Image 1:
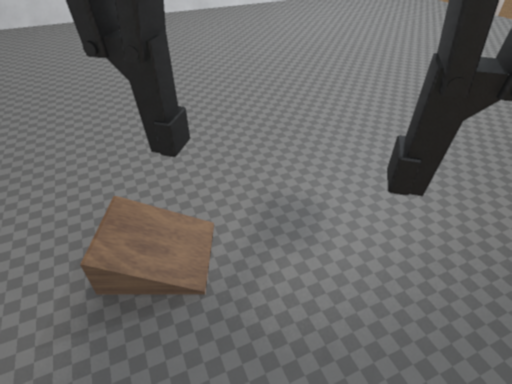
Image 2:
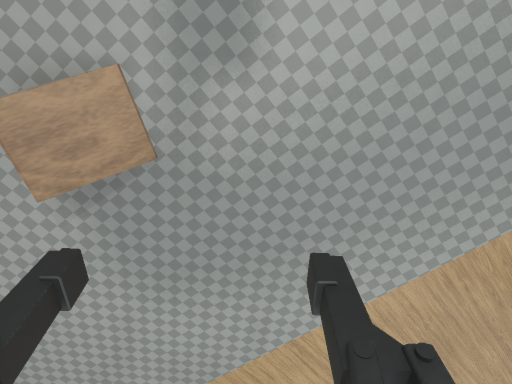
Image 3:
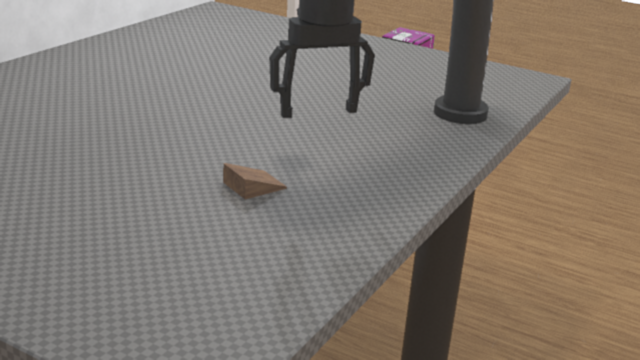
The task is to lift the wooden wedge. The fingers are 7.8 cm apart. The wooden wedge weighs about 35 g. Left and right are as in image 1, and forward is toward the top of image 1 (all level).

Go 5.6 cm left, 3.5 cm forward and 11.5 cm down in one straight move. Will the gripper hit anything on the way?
Yes.
